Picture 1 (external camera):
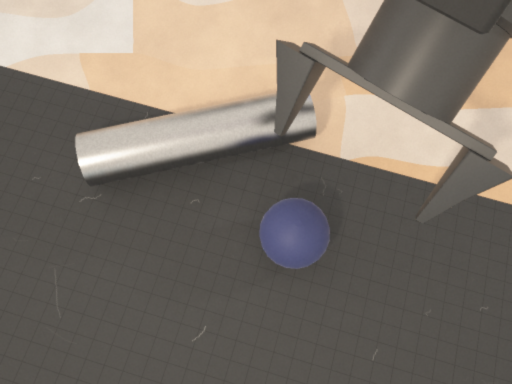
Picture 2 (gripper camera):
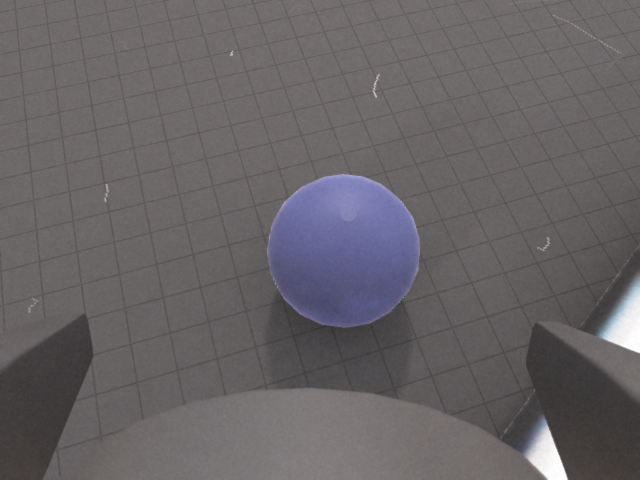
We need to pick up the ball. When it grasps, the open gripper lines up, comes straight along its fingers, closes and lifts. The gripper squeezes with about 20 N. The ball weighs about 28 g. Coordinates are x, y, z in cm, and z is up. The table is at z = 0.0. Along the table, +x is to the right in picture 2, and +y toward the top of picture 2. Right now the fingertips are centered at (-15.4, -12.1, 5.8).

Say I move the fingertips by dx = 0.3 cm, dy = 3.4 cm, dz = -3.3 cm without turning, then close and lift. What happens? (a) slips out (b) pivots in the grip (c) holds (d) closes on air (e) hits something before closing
c

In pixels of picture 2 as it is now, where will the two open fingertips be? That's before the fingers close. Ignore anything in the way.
(166, 251) and (478, 257)
